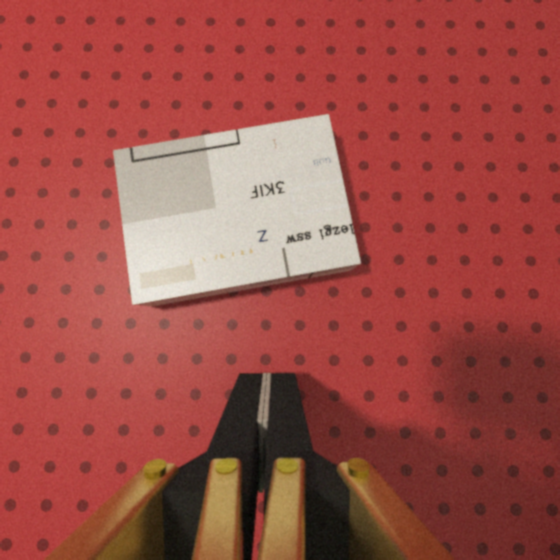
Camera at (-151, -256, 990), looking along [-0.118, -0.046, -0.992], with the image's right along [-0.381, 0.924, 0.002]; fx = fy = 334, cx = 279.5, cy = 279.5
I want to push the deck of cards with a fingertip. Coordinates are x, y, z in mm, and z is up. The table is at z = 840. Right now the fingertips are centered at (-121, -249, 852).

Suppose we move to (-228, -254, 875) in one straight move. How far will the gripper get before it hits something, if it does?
All the way

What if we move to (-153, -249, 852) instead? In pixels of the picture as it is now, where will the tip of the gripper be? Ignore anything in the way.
(296, 326)

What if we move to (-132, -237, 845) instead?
(303, 382)

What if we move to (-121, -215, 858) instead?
(350, 439)

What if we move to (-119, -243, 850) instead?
(278, 409)
